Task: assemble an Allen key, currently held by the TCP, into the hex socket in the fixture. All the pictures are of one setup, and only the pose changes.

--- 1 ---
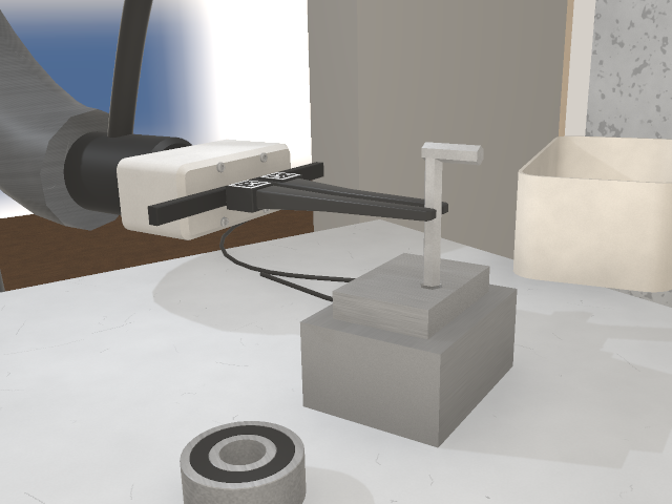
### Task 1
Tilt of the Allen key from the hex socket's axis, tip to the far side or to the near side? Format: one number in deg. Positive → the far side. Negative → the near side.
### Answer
0
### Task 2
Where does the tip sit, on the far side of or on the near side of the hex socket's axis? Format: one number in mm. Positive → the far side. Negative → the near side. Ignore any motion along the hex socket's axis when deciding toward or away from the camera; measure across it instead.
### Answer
0.0
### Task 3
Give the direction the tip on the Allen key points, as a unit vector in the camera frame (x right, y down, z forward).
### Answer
[0.02, 0.96, 0.29]

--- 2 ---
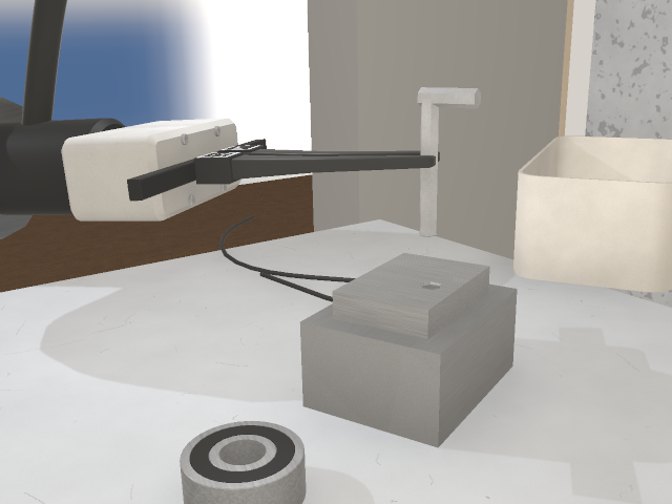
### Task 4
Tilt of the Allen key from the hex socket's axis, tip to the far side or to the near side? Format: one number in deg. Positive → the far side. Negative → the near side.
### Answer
0
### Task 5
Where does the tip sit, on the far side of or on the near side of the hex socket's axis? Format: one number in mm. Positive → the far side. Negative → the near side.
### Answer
1.2
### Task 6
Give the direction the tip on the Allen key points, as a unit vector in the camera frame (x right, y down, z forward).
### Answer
[0.02, 0.96, 0.29]

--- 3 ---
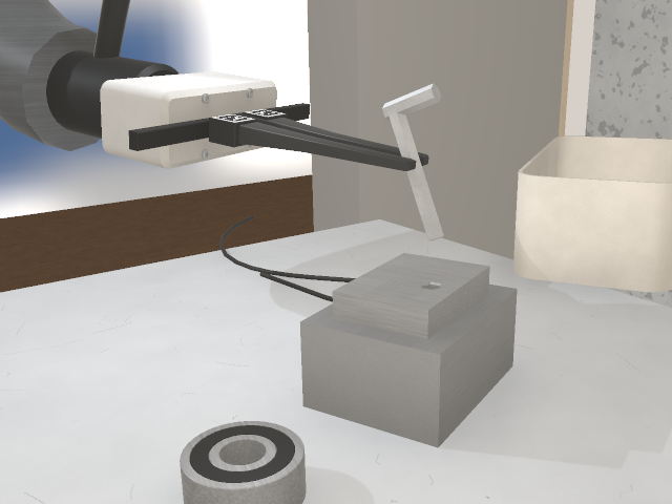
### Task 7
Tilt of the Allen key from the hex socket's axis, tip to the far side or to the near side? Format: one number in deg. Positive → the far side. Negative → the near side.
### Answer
-11
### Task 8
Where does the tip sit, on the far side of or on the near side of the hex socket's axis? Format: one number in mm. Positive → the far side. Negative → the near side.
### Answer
1.4
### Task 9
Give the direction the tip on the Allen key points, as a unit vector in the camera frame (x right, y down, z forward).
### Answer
[0.31, 0.95, 0.06]
